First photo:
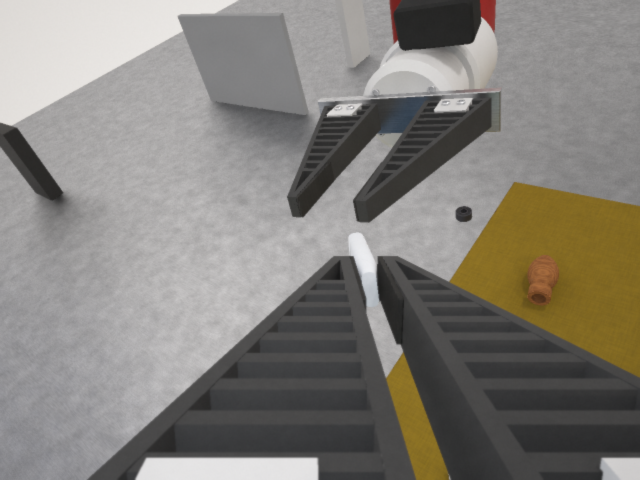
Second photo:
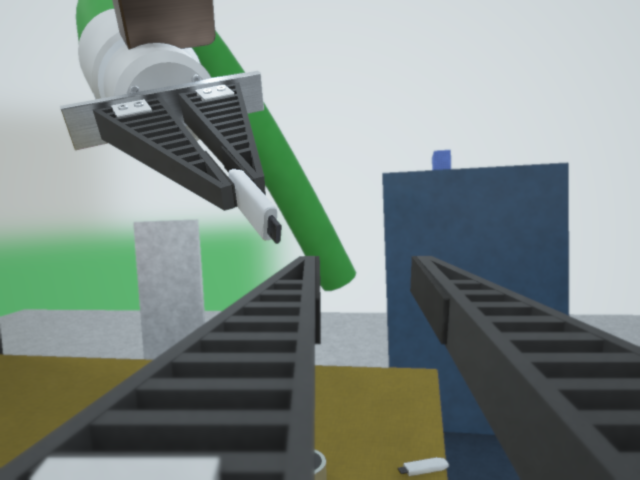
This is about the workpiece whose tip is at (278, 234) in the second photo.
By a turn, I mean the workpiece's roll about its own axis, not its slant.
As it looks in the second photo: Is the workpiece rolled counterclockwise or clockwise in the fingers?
Clockwise

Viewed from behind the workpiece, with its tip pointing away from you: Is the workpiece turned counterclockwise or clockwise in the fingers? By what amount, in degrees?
Counterclockwise, 8.3 degrees

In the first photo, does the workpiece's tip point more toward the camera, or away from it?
Away
